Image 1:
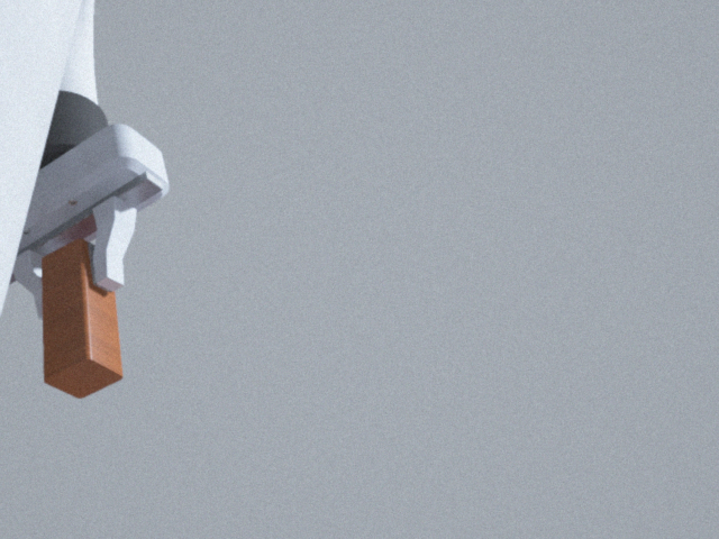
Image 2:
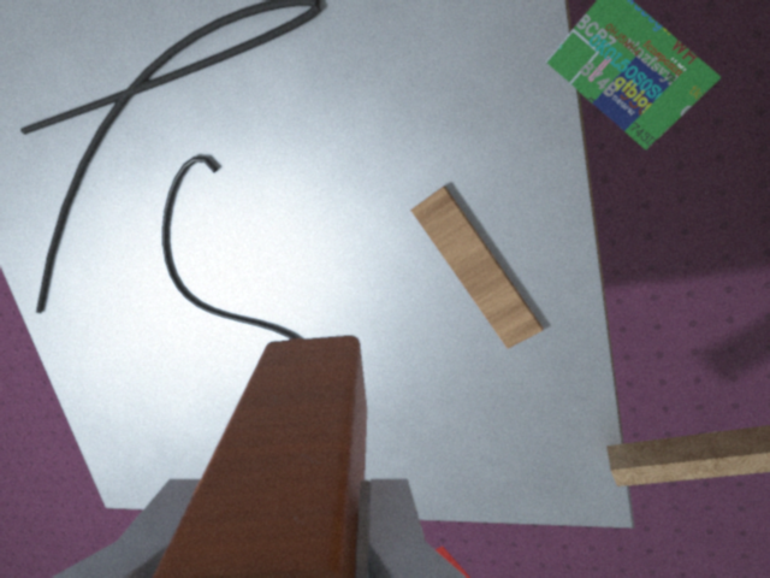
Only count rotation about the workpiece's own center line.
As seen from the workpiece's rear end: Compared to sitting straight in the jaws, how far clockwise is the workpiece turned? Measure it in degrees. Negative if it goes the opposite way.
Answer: -4.9
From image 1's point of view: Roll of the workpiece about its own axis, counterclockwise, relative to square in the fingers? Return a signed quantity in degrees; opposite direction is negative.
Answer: -4.9
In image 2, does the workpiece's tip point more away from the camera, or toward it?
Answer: Away
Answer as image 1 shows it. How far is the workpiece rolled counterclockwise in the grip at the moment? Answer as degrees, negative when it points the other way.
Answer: -4.9
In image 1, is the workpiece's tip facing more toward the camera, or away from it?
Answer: Toward
